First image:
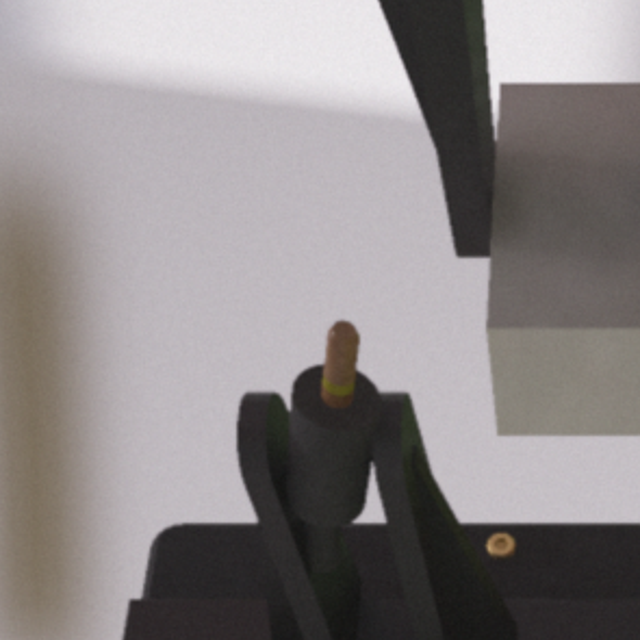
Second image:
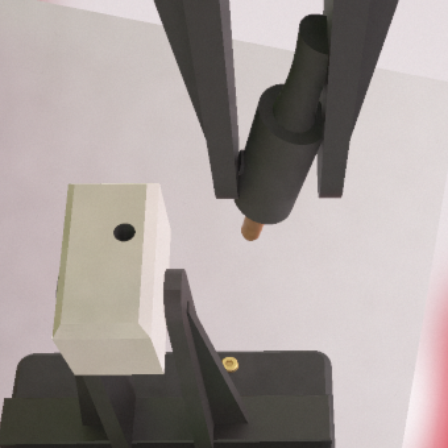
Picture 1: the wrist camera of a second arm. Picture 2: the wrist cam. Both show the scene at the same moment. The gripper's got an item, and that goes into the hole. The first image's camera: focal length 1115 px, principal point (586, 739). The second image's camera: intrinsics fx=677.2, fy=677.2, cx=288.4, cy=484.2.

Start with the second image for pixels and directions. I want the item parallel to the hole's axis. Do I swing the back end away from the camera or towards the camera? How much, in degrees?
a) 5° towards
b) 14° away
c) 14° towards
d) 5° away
d
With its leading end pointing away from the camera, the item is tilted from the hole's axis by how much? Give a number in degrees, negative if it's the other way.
+5
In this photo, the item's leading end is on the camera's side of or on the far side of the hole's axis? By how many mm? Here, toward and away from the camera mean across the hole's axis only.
camera's side, 7 mm
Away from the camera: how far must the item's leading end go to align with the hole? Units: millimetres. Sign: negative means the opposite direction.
+7
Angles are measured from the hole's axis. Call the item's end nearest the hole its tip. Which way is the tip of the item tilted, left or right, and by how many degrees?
Left, 15 degrees
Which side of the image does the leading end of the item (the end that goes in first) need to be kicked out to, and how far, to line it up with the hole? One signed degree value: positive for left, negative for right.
-15°
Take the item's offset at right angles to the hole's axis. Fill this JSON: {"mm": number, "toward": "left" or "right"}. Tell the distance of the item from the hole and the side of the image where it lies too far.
{"mm": 23, "toward": "right"}
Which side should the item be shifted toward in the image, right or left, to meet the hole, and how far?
Left, 23 mm
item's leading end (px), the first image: (344, 329)
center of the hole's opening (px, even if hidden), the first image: (556, 298)
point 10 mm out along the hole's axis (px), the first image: (558, 365)
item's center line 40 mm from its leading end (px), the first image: (320, 546)
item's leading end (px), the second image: (249, 234)
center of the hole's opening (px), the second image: (124, 232)
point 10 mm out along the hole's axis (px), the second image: (111, 194)
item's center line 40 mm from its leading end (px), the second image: (318, 47)
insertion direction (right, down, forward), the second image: [-0.01, 0.30, 0.95]
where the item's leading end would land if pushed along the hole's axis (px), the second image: (249, 242)
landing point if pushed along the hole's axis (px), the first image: (340, 314)
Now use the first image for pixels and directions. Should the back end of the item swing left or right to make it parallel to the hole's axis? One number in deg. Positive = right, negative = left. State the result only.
+16
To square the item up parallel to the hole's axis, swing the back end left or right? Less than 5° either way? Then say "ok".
right
